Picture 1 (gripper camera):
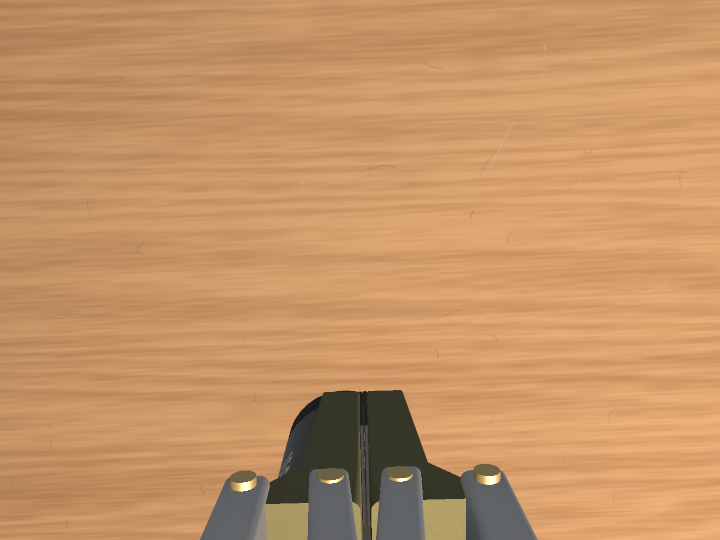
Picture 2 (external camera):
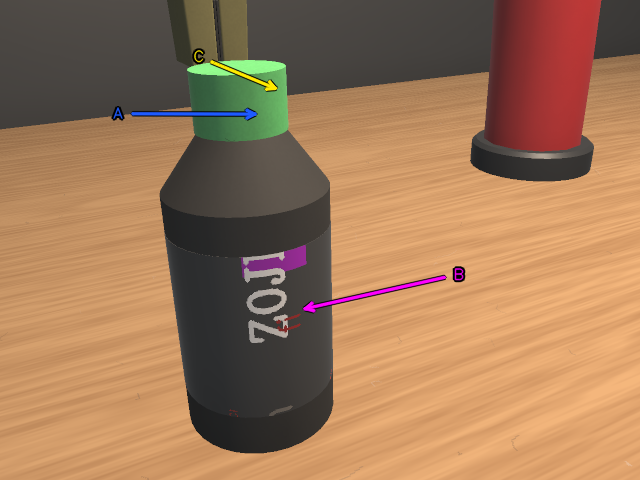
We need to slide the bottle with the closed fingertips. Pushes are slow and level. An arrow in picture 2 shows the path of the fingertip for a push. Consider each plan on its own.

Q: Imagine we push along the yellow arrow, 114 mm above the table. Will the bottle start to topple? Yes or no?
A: Yes

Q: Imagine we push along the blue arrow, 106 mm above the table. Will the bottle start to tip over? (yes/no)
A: yes
